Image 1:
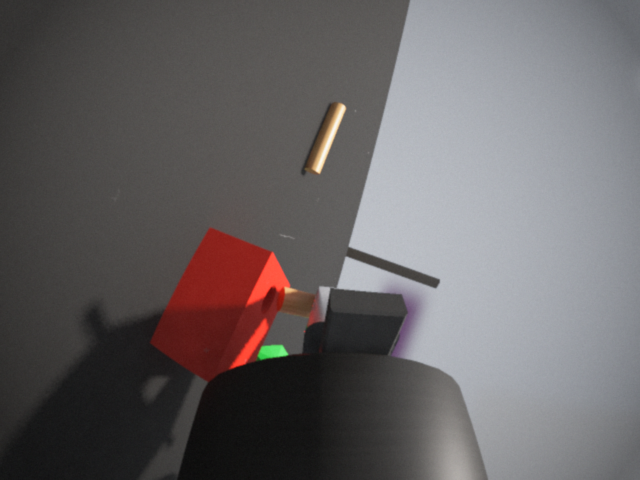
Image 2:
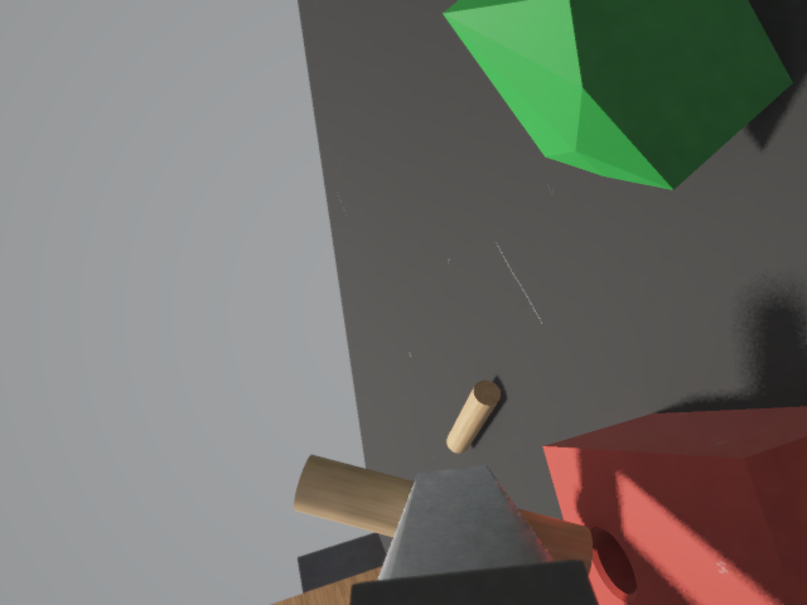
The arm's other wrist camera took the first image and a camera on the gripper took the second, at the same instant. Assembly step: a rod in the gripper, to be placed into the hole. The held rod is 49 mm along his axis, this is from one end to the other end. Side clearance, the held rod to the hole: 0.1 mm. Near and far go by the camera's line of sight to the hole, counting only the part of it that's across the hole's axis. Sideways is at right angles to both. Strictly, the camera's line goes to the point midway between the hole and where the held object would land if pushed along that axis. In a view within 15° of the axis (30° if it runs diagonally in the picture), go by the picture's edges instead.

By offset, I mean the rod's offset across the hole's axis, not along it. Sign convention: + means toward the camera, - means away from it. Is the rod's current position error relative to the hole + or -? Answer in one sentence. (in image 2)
The error is -.

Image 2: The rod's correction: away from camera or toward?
Toward the camera.

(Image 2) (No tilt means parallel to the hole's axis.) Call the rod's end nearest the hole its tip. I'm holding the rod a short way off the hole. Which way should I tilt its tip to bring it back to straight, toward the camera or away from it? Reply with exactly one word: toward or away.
away

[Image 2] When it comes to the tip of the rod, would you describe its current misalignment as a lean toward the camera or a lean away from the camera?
Toward

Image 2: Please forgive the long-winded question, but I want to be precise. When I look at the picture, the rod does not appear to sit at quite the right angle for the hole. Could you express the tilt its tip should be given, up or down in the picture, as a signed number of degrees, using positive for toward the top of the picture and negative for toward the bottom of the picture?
+31°

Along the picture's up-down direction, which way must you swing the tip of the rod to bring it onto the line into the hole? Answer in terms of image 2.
Upward
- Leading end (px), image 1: (280, 299)
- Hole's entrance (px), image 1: (268, 299)
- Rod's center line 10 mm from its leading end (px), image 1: (304, 304)
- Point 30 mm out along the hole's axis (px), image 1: (344, 330)
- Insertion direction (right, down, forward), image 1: [-0.93, -0.33, 0.17]
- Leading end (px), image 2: (582, 556)
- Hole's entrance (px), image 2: (610, 563)
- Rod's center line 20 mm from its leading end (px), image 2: (466, 525)
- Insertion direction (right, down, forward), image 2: [0.94, -0.19, 0.27]
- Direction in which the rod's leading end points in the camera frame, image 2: [0.97, 0.23, -0.07]
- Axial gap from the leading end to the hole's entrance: 4 mm
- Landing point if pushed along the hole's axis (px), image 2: (599, 549)
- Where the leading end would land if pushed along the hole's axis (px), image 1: (272, 295)

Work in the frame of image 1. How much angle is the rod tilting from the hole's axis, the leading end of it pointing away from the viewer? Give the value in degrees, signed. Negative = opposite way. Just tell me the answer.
-30

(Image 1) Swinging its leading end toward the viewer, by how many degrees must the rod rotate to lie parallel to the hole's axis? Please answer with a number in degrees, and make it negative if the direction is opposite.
-30

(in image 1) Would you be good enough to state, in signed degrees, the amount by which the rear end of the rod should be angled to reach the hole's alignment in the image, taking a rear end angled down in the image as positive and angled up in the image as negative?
+10°

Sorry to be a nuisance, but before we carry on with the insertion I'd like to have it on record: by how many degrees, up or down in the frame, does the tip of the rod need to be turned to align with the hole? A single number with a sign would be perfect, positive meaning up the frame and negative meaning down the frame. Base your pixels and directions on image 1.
+10°
